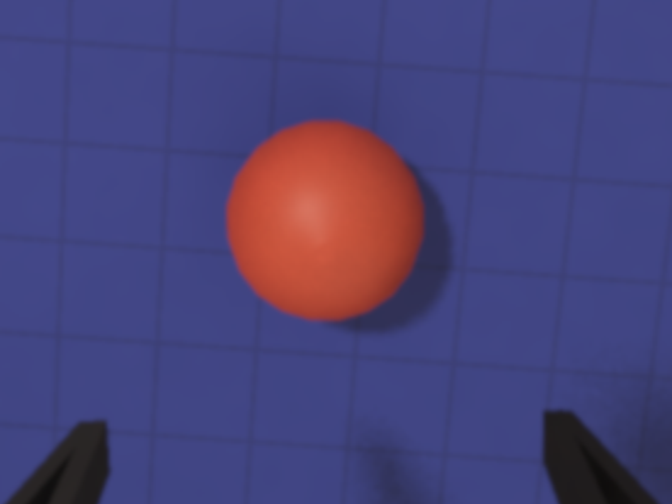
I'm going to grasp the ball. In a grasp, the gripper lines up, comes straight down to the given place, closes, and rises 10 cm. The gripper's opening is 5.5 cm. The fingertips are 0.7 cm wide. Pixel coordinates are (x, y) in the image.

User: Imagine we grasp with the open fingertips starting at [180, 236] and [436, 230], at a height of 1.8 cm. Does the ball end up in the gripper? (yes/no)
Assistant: yes
